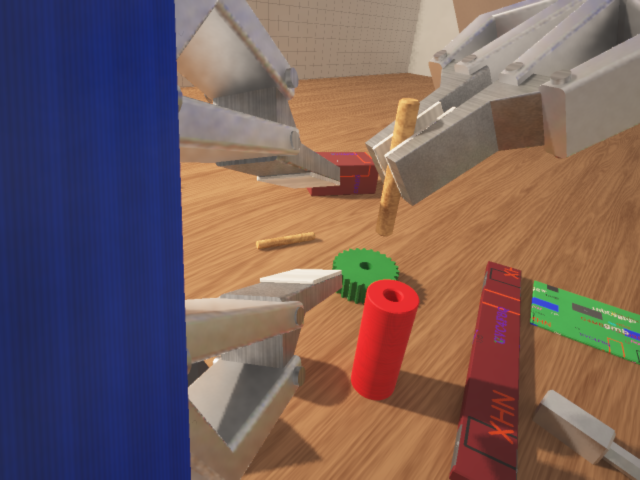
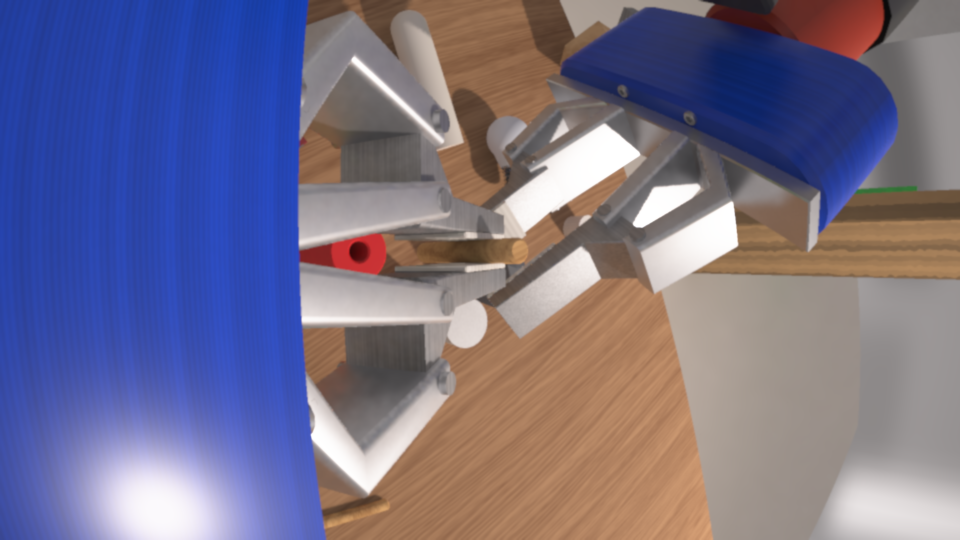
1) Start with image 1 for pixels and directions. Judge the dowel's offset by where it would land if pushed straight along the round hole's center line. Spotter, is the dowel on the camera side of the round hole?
Yes
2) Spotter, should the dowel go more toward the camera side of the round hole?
No
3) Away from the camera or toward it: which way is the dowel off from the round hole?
toward
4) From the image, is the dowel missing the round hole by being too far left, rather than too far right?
Yes
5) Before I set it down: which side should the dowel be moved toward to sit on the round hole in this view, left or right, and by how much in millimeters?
Right, 8 millimeters
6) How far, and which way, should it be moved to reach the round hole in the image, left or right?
8 mm right
